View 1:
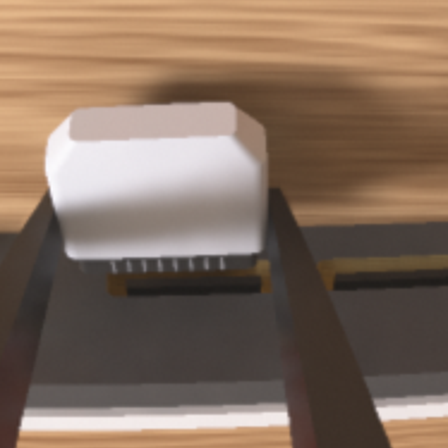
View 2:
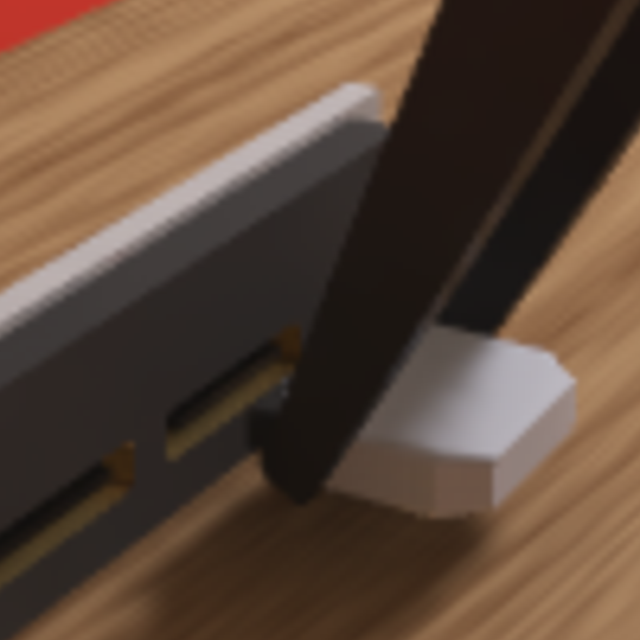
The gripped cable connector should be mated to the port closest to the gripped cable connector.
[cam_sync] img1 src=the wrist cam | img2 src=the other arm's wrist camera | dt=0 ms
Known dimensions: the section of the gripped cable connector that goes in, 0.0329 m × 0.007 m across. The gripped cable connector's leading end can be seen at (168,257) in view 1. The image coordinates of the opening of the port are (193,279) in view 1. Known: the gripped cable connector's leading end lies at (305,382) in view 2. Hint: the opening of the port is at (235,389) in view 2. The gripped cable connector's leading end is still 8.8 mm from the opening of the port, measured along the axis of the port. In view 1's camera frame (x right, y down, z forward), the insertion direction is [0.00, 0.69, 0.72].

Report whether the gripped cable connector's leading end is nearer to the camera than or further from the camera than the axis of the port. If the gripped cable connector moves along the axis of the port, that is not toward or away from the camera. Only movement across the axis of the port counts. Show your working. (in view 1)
View 1: leading end at (168,257), port at (193,279)
View 2: leading end at (305,382), port at (235,389)
Let g be the gap along the axis, d the offset away from view 1's camera, and s the offset to the right in view 1
s ≈ -4.6 mm
In view 1 it looks 4.0 mm out along the axis: 0.59 g + 0.8 d + 0.02 s = 4.0
In view 2 it looks 9.2 mm out along the axis: 0.86 g + 0.28 d - 0.42 s = 9.2
Solving: g = 8.9 mm, d = -1.5 mm
=> Nearer
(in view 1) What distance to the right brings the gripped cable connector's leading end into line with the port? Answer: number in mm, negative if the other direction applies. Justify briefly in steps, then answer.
Leading end at (168,257), port at (193,279)
Gap along the axis ≈ 8.8 mm
Pushed straight in, it lands at (169,285)
Its miss has a component of 24.2 px to the left
Scale that way ≈ 5.2 px/mm
Offset = 24.2 / 5.2 = 4.7 mm
=> 4.7
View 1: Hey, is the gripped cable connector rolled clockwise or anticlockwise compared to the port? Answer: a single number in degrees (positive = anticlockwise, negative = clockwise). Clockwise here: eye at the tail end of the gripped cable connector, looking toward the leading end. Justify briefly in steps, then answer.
Across its leading end, its midline runs from (81,260) to (257,254)
Matched to the port, that would run from (81,262) to (257,252)
So it's rolled about 2° clockwise
=> -2
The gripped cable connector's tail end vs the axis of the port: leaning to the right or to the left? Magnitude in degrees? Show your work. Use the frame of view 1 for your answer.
Leading end at (168,257)
30 mm back along its center line: (155,145)
If it were straight, that would be at (165,145)
The difference has a component of 10.6 px to the left
At about 6.11 px/mm, that's 10.6 / 6.11 = 1.7 mm
Its tail end leans asin(1.7 / 30) = 3° that way, so its leading end points to the right
=> 3 degrees left
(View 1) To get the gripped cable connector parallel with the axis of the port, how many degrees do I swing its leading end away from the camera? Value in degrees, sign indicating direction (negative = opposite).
0
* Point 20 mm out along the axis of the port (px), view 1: (193,212)
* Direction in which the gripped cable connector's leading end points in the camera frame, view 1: [0.06, 0.69, 0.72]
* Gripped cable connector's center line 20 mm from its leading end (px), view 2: (432,416)
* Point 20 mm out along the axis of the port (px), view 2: (356,426)
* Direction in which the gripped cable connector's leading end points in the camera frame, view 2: [-0.82, -0.24, 0.52]
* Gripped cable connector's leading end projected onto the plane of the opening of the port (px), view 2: (253,367)
